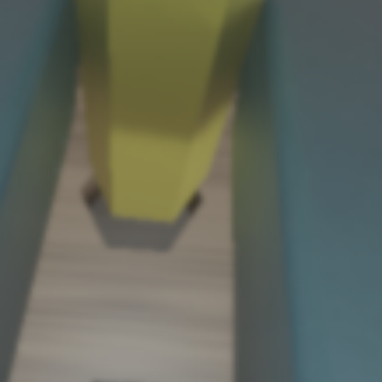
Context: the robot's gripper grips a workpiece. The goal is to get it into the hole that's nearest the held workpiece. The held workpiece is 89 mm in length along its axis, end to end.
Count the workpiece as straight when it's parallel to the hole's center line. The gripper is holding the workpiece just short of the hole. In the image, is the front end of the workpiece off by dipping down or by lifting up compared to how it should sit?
down

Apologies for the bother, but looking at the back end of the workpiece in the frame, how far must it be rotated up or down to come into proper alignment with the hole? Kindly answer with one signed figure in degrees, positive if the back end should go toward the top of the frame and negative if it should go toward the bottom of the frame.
-2°
